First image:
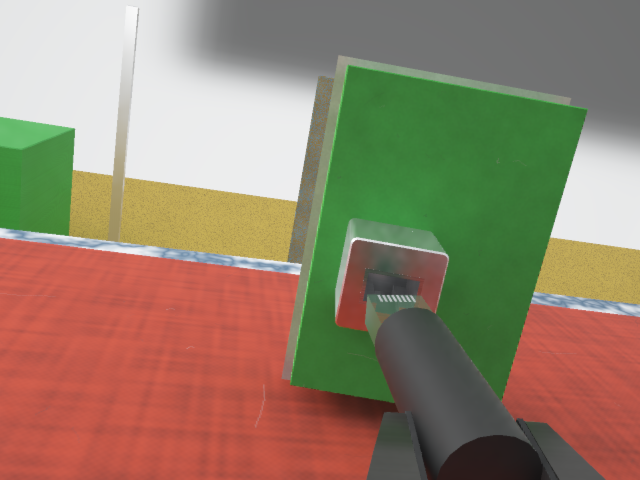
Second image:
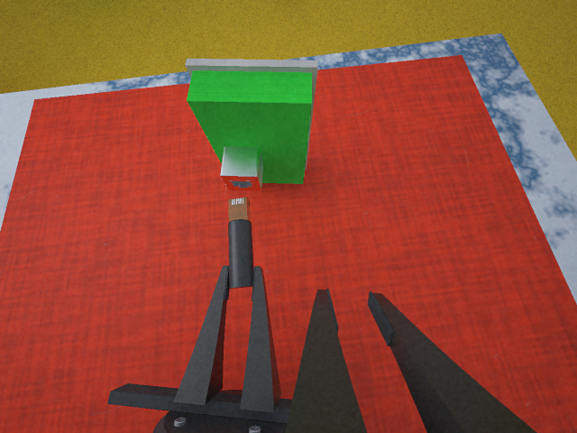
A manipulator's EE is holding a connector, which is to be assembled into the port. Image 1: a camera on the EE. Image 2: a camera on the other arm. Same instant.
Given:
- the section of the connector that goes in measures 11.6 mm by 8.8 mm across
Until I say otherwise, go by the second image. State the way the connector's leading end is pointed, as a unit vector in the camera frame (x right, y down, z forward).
[-0.10, -0.95, 0.30]
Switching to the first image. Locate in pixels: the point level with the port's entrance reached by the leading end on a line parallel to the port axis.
(387, 290)
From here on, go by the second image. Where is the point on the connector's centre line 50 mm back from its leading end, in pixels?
(242, 281)
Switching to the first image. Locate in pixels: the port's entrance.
(391, 291)
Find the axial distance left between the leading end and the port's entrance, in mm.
11.2 mm
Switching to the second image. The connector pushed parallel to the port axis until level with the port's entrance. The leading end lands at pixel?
(240, 183)
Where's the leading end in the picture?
(239, 199)
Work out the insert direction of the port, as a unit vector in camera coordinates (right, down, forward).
[0.04, -0.95, 0.30]
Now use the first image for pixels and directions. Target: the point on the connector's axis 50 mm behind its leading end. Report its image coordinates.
(479, 465)
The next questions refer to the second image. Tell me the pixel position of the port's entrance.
(241, 183)
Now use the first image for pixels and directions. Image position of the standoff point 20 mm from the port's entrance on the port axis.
(400, 326)
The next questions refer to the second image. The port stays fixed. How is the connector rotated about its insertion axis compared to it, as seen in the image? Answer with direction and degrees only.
counterclockwise 7 degrees
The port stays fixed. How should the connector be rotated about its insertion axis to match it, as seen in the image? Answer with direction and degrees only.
clockwise 7 degrees
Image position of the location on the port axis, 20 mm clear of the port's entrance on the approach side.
(238, 213)
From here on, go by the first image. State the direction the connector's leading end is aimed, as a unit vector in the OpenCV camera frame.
[-0.10, -0.29, 0.95]
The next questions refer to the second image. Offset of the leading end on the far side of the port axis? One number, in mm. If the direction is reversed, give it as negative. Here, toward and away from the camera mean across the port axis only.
0.2
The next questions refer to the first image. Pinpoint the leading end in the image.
(392, 308)
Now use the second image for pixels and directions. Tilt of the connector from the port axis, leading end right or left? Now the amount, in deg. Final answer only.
Left, 7°
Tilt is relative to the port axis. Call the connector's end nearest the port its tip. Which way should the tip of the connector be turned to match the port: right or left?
Right
